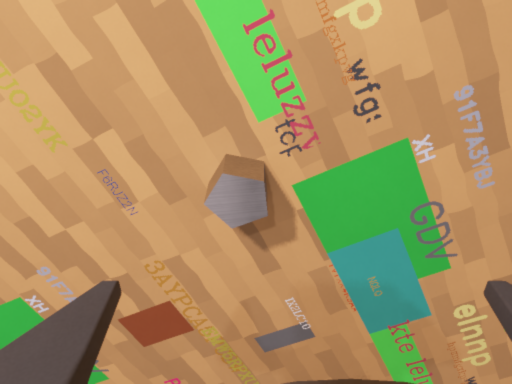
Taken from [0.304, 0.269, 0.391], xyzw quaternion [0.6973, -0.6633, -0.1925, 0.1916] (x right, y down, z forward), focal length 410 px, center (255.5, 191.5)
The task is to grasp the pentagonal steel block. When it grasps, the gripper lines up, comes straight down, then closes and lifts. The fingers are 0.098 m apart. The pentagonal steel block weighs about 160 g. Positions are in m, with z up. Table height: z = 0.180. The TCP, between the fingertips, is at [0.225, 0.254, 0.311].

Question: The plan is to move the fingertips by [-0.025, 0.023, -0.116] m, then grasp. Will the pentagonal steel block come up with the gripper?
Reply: No

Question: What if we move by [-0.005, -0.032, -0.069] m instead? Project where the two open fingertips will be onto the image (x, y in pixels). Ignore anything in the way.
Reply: [246, 180] and [480, 179]

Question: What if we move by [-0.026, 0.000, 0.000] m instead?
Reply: [131, 349] and [455, 350]

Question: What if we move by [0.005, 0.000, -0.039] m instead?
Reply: [151, 193] and [437, 192]

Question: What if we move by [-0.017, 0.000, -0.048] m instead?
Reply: [162, 229] and [413, 229]
